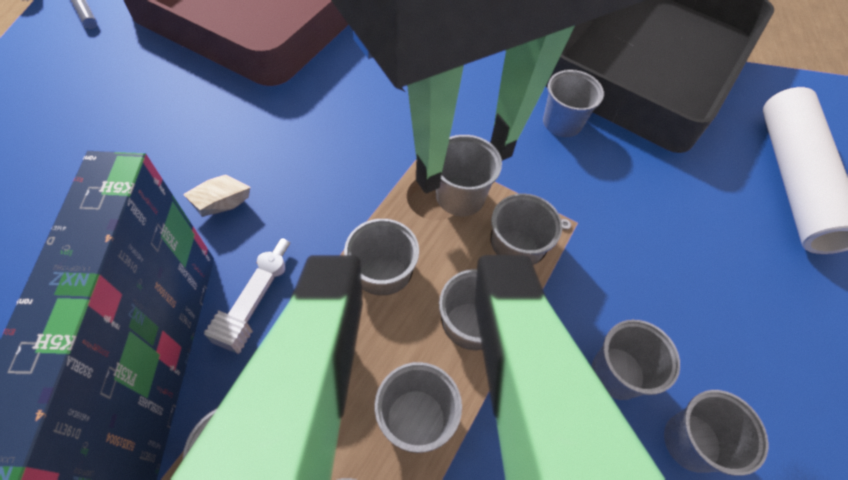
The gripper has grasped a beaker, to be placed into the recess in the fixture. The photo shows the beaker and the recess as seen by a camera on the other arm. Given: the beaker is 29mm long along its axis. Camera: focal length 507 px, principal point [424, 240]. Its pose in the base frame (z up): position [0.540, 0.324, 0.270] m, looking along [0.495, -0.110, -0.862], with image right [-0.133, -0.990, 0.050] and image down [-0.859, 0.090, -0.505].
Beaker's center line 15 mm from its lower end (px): [463, 178]
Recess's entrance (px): [434, 196]
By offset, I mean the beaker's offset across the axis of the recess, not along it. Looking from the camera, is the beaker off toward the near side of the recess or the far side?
Far side
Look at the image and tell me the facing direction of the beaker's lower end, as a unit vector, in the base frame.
[-0.02, 0.00, -1.00]
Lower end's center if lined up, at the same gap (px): [434, 196]
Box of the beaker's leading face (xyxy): [436, 176, 485, 216]
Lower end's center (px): [460, 196]
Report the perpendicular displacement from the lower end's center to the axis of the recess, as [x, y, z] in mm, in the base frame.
[1.4, 13.9, 0.0]
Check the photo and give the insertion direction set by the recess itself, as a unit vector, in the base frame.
[0.00, 0.00, -1.00]
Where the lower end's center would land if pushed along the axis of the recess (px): [460, 196]
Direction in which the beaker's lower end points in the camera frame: [-0.04, 0.52, 0.85]
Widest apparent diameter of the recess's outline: 56 px
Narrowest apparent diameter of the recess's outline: 46 px
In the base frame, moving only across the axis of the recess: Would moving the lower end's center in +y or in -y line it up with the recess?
+y
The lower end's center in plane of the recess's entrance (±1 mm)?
Yes
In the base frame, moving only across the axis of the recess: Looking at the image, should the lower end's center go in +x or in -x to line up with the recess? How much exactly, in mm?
+x, 1.4 mm
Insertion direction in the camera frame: [-0.05, 0.50, 0.86]
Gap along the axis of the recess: 0.4 mm
